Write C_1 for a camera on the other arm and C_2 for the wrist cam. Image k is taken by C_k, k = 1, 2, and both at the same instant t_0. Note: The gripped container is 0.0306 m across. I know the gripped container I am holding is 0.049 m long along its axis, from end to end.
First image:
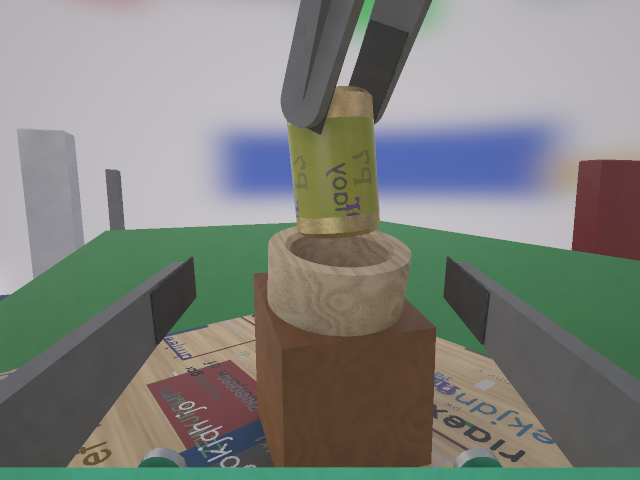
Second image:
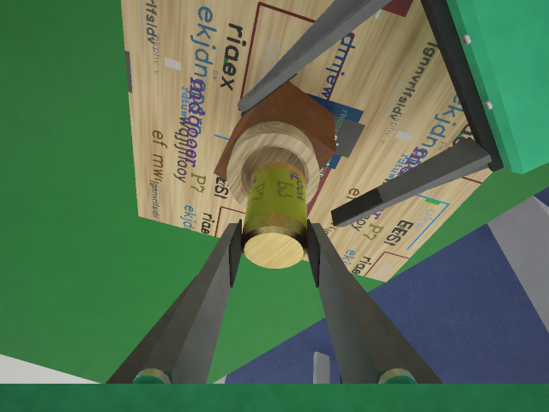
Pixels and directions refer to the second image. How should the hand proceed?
Tilt the gripped container's rear end 3° to the right and 13° nearer to the camera, pivoting on its leading end. Move the gripped container 3 mm to the left. Then slide it straight in.
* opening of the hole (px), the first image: (339, 245)
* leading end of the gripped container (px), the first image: (338, 232)
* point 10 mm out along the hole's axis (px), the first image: (341, 220)
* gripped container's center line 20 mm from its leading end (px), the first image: (334, 177)
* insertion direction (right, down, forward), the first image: [-0.06, 0.94, 0.34]
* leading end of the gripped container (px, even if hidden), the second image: (278, 181)
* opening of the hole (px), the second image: (273, 178)
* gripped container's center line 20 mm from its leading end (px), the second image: (276, 207)
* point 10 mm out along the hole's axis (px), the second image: (273, 186)
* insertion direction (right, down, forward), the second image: [0.00, -0.53, 0.85]
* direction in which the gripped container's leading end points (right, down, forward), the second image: [0.05, -0.70, 0.71]
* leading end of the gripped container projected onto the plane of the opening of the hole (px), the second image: (278, 177)
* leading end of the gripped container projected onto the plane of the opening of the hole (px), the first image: (337, 247)

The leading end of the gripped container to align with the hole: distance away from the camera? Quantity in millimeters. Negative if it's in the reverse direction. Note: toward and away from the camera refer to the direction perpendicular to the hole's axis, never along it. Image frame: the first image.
3

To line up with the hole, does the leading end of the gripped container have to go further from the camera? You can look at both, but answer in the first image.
yes
